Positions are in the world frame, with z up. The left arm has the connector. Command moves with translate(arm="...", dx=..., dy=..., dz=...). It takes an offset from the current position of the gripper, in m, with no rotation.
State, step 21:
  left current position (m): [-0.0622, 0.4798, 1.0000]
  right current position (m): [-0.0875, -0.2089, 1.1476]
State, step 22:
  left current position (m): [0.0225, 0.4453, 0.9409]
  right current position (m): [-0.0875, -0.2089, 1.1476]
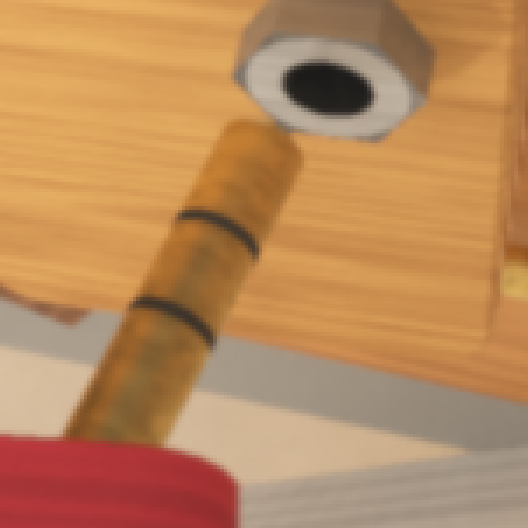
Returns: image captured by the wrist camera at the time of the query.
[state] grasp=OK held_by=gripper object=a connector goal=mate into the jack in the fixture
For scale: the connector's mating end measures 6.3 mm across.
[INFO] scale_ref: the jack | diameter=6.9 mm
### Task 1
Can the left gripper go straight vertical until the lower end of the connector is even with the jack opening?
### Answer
translate(arm="left", dx=0.0000, dy=0.0000, dz=-0.0047)
